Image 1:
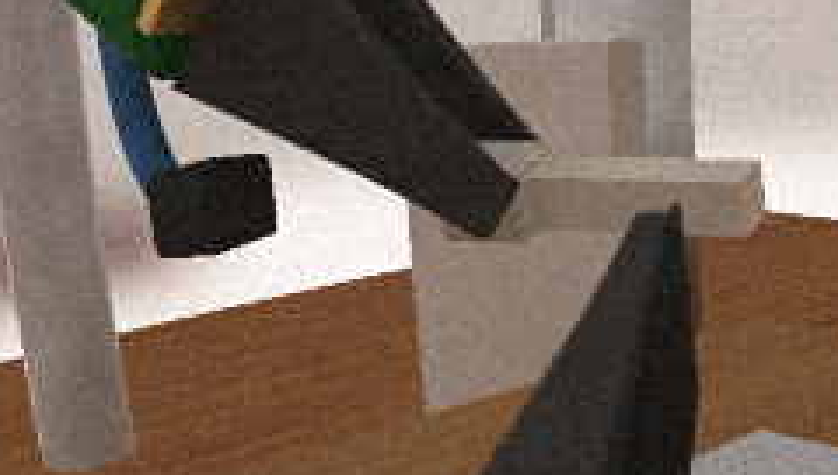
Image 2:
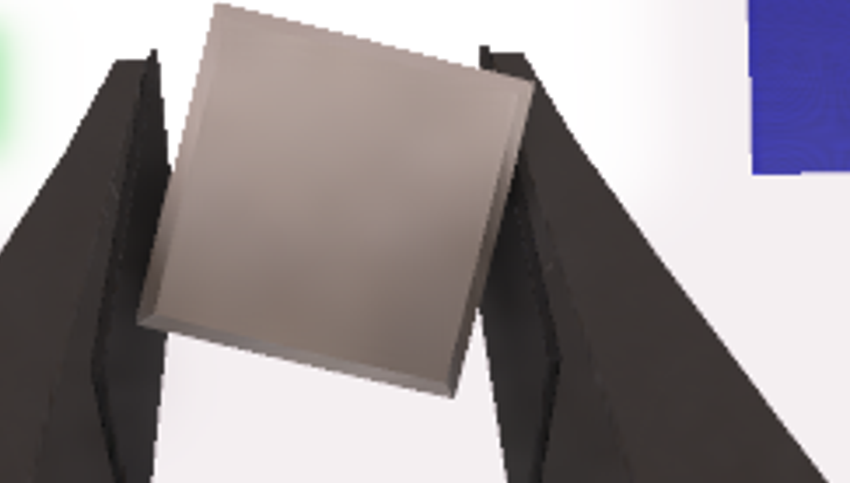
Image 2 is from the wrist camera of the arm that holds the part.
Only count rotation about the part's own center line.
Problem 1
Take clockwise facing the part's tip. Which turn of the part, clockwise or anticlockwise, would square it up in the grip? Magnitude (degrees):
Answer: 15.3° clockwise
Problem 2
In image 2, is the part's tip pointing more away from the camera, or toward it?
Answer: Away
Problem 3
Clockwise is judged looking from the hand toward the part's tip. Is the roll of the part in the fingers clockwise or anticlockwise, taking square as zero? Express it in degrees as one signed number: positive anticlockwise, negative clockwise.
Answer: -15.3
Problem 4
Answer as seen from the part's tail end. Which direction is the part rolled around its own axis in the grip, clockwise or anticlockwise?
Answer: Clockwise
